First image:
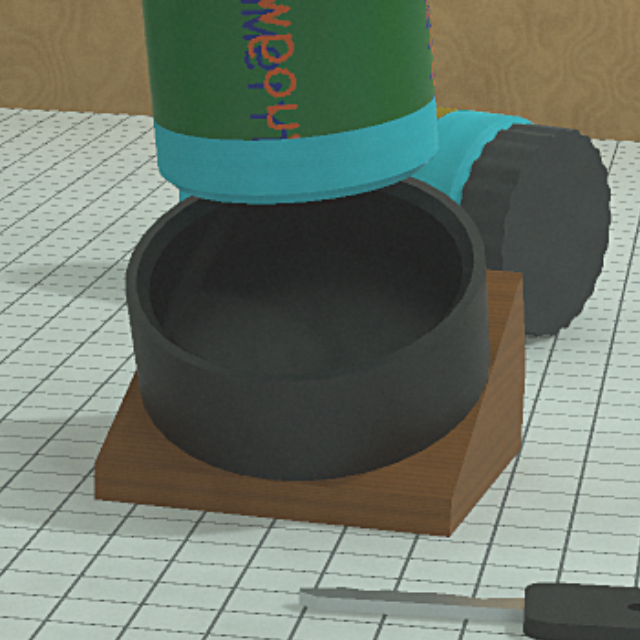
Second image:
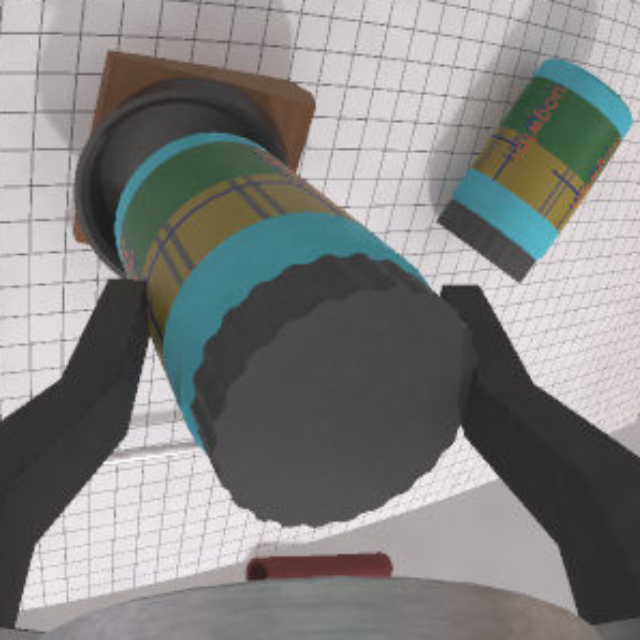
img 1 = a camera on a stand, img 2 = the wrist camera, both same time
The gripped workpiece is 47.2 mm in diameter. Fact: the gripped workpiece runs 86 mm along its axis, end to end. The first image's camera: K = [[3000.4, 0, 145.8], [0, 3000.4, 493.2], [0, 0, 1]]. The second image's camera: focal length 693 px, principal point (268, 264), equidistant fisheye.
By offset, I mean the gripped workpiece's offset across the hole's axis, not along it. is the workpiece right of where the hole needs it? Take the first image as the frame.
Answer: yes

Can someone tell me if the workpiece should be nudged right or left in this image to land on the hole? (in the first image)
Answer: It should be nudged left.

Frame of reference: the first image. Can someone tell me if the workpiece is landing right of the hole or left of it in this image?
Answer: It's landing right of it.

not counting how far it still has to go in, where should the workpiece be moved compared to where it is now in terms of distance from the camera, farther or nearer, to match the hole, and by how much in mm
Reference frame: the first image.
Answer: nearer, 8.1 mm

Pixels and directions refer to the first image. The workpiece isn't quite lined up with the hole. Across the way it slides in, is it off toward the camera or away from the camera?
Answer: away

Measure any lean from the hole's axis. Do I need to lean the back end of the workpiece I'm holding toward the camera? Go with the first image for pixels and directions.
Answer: Yes.
